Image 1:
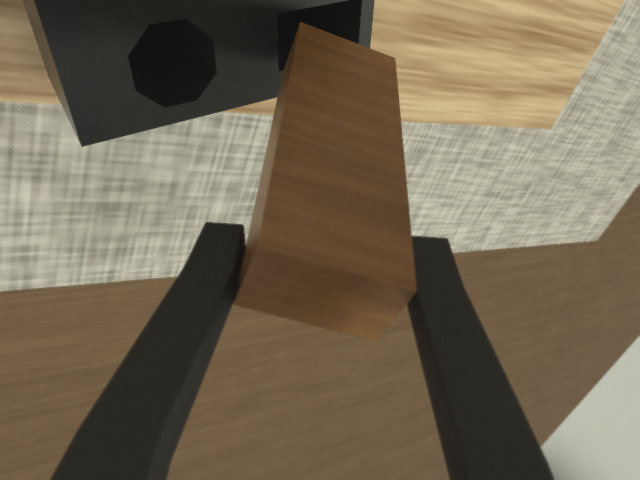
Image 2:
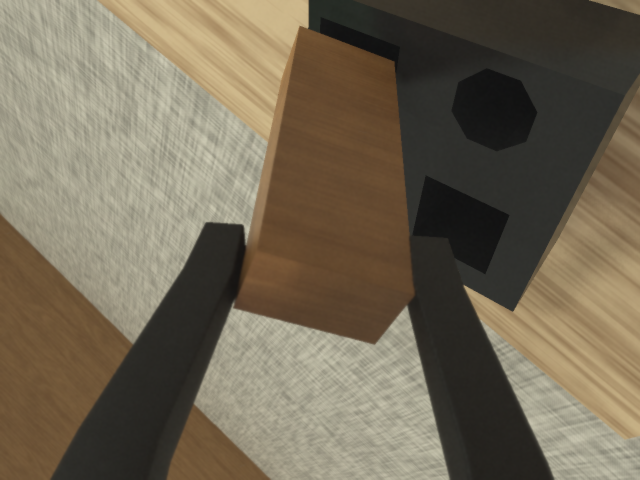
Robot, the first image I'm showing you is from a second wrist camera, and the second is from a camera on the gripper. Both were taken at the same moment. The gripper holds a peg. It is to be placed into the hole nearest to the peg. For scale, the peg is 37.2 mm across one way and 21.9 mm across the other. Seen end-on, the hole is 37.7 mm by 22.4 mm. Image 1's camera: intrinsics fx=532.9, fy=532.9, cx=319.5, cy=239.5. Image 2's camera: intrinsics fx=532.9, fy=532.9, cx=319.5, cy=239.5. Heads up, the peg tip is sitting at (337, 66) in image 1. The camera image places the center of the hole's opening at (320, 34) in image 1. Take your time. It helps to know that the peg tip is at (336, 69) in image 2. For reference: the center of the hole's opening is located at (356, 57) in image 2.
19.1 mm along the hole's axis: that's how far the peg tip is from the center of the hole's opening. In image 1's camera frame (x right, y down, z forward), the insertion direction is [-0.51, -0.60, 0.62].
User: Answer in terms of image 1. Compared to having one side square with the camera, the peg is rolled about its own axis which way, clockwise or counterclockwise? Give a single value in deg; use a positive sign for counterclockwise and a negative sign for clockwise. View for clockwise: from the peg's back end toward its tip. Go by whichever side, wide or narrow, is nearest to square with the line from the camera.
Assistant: -18
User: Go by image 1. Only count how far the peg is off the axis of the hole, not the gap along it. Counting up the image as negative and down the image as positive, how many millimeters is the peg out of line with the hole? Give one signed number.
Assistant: +5.8 mm
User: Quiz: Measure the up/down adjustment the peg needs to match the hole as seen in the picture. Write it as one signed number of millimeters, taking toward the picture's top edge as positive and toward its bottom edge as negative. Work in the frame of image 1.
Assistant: +5.8 mm
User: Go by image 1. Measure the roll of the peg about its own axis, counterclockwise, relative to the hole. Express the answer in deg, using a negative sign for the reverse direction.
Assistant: -18
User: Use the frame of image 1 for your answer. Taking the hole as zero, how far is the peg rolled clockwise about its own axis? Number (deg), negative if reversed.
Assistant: 18
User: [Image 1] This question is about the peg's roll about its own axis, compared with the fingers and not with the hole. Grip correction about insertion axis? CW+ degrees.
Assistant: -18°
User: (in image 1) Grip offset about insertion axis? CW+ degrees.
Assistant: +18°
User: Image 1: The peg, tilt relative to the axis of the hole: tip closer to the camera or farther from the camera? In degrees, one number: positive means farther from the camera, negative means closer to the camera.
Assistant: 26
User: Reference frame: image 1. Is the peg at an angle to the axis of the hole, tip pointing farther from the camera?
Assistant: yes
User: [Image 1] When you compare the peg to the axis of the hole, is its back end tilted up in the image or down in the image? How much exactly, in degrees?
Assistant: down, 23°
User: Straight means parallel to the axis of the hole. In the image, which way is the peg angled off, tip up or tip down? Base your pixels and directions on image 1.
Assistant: Tip up
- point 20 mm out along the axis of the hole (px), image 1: (347, 53)
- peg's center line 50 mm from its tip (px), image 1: (332, 144)
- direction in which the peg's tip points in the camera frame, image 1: [0.06, -0.71, 0.70]
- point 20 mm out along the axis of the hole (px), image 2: (327, 78)
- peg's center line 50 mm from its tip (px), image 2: (331, 148)
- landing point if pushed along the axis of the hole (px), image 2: (365, 50)
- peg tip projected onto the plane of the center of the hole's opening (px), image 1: (312, 47)
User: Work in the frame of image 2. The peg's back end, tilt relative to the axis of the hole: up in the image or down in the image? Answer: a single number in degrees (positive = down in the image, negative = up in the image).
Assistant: 22
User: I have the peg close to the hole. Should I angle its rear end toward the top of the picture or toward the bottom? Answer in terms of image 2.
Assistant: Top
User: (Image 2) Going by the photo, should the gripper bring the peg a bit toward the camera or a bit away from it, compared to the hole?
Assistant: A bit away from the camera, 5.8 mm.
